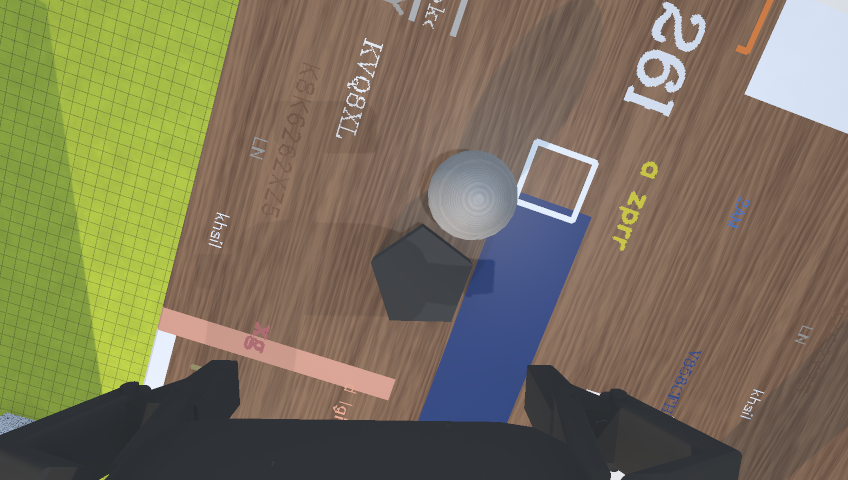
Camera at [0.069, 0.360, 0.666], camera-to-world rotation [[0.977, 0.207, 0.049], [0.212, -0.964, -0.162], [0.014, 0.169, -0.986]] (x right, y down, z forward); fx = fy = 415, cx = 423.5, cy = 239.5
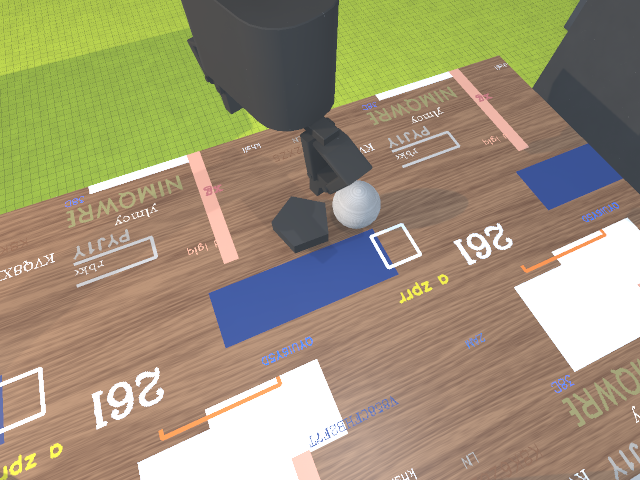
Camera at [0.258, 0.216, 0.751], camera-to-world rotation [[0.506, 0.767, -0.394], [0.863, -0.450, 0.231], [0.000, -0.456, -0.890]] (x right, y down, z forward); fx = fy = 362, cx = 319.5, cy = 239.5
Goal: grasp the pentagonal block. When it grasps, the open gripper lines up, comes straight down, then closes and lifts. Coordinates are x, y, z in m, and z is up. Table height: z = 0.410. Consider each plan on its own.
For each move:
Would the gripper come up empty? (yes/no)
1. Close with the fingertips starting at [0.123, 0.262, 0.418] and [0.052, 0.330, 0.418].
no
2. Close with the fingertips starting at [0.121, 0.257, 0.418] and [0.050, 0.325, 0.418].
no
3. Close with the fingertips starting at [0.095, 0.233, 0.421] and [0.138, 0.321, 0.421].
yes
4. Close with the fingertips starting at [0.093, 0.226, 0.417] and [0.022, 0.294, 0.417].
yes
